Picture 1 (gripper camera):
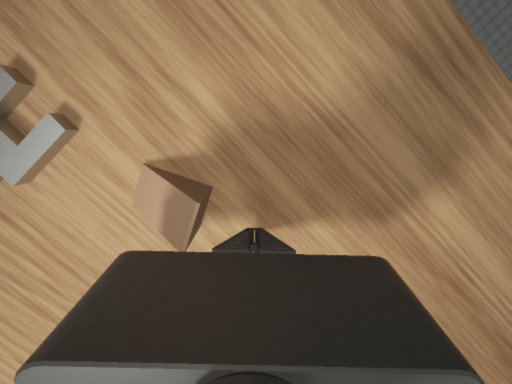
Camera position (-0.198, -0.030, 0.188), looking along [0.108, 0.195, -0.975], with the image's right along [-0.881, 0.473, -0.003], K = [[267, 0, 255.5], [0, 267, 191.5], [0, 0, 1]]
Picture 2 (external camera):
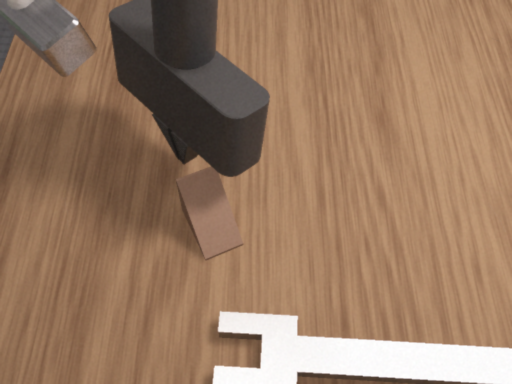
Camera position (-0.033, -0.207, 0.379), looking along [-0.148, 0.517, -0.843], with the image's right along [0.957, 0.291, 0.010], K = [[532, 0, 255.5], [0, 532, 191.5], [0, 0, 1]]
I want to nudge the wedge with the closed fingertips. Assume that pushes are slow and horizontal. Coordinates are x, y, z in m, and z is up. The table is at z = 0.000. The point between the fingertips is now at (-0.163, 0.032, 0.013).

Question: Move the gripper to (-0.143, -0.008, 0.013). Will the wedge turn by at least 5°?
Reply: Yes.
